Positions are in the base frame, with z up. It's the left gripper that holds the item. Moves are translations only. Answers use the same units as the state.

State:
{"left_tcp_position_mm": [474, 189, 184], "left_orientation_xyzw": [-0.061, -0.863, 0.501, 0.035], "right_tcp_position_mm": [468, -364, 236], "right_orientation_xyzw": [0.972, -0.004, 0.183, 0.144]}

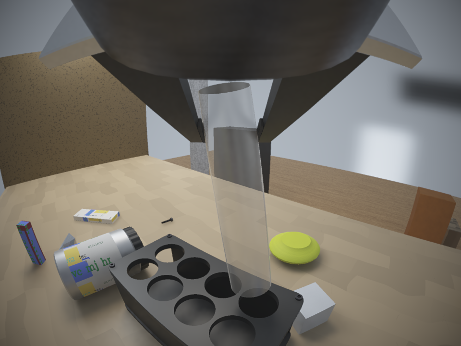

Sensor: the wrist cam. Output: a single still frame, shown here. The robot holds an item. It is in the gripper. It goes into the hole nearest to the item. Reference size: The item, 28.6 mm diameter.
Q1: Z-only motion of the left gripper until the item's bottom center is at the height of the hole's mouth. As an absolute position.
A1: [474, 189, 162]

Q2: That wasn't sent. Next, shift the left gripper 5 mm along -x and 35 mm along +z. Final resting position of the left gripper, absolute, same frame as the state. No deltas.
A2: [469, 189, 219]
